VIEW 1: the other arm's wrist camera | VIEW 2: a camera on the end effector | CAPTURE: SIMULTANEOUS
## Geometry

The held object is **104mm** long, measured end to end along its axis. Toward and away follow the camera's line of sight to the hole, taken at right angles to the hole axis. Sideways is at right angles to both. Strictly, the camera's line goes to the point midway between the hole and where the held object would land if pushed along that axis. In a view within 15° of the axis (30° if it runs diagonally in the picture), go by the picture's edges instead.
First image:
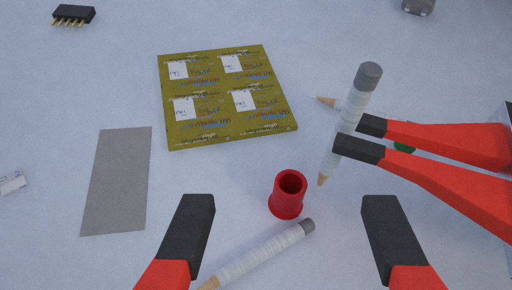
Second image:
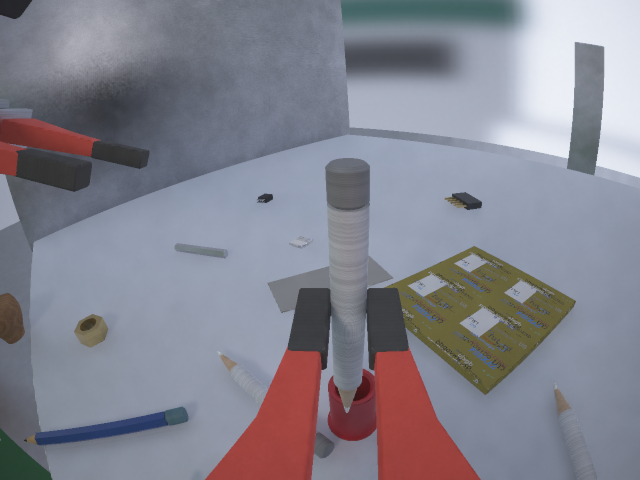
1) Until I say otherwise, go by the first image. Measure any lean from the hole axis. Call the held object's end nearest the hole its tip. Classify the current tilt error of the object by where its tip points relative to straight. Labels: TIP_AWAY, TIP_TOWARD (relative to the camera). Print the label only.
TIP_TOWARD
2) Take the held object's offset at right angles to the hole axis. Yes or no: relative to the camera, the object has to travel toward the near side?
No
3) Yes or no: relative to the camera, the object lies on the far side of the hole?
No
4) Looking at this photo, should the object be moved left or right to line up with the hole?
It should be moved left.
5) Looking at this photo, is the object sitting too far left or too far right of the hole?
It's sitting too far right.
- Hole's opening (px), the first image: [291, 182]
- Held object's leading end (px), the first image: [317, 189]
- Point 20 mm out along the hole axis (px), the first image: [295, 167]
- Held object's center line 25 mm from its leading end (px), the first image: [326, 168]
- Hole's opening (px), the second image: [352, 385]
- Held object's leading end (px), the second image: [346, 411]
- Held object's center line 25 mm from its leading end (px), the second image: [347, 378]
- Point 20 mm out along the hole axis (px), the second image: [352, 357]
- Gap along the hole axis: 5.0 mm
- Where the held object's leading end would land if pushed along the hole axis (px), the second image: [347, 417]
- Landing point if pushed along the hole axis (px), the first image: [315, 192]
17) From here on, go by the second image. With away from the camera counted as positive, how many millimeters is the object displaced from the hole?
-18.5 mm
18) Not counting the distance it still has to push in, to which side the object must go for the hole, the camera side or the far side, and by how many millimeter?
To the far side, 18.5 mm.
